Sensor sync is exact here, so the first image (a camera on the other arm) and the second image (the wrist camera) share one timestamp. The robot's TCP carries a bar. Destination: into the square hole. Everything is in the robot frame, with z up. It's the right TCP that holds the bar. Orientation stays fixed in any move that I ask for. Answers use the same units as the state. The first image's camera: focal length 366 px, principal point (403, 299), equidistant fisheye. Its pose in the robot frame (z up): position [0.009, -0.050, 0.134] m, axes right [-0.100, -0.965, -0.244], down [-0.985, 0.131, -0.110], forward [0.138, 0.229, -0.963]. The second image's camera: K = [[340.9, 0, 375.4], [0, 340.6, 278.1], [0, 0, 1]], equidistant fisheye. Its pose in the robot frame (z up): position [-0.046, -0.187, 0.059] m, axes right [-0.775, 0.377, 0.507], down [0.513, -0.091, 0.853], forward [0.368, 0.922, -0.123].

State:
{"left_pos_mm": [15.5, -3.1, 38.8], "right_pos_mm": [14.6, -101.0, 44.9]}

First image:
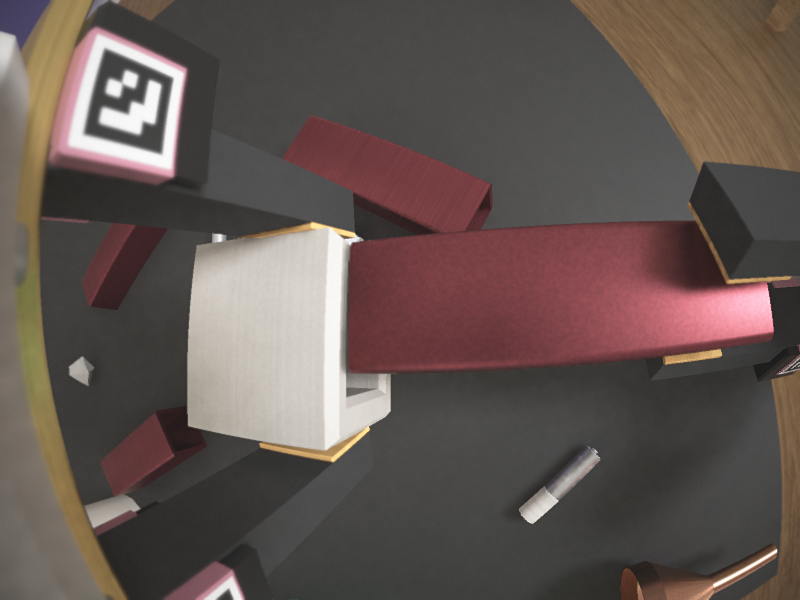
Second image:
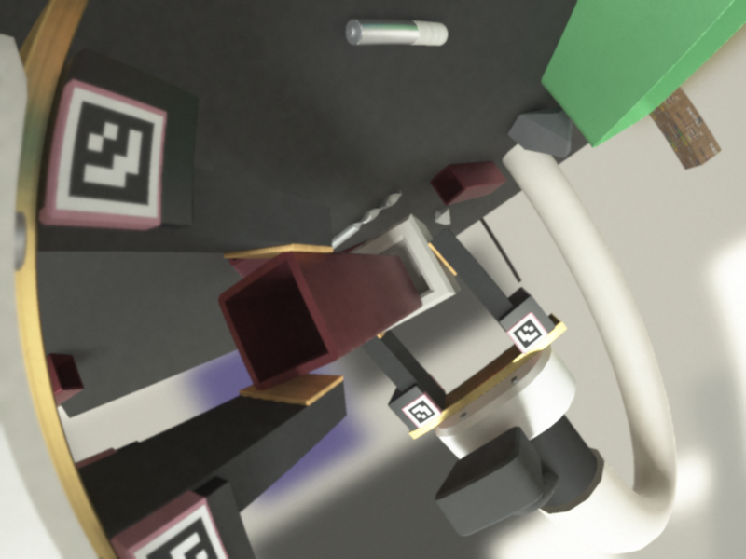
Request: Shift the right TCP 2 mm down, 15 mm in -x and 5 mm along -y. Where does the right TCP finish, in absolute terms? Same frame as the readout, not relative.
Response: [-0.4, -106.0, 42.9]

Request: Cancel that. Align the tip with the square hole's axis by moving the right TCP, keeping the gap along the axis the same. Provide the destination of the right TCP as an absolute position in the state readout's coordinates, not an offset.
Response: [8.9, -100.3, 39.3]
